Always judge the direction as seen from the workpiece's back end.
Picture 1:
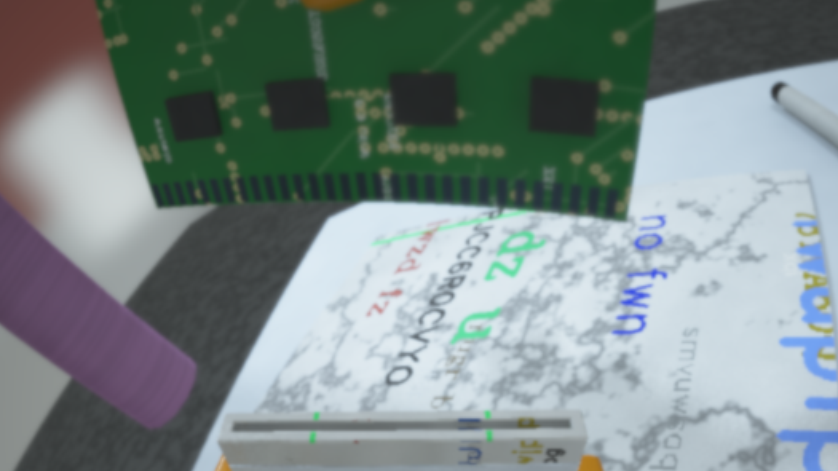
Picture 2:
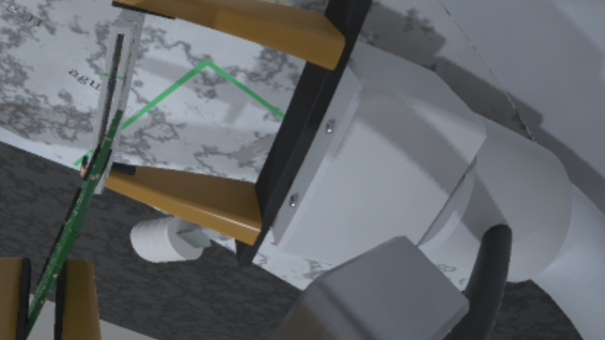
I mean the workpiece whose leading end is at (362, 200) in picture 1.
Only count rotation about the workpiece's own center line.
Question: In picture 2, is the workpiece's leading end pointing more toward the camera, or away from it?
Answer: away

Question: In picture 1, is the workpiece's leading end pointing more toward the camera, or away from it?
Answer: away

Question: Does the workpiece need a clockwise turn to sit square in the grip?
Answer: no

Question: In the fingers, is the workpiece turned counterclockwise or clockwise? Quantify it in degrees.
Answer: clockwise, 18°
